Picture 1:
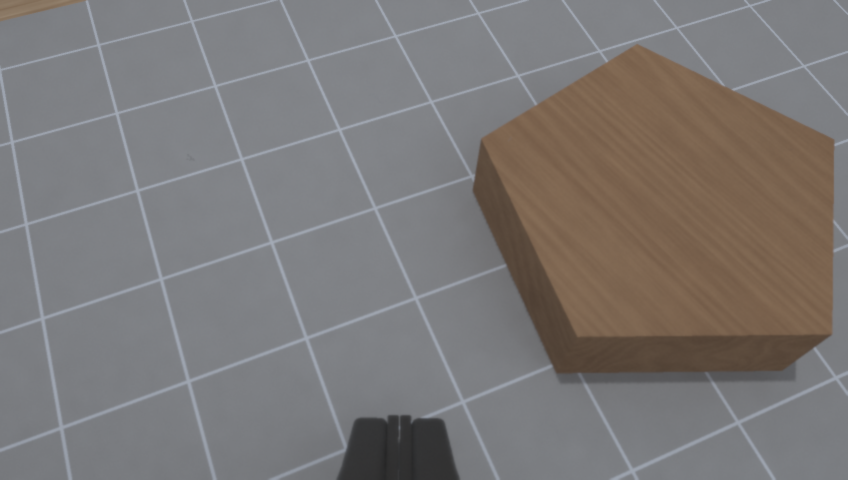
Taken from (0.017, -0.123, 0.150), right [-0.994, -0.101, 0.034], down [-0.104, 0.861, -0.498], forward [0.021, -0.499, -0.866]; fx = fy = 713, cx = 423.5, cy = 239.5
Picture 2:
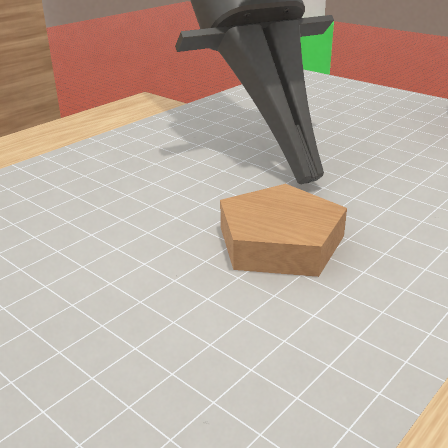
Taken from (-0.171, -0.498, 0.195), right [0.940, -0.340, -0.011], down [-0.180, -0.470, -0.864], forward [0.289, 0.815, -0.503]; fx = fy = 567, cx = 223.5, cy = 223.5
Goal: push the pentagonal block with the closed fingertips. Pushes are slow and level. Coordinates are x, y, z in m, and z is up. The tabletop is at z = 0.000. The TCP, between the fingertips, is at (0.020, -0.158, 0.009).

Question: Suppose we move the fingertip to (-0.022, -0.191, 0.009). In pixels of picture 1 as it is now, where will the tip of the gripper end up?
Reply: (608, 314)

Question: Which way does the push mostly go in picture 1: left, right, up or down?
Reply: right

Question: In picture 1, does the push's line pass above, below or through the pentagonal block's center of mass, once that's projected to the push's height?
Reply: Below it

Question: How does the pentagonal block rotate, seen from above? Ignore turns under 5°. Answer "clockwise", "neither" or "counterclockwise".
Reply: counterclockwise
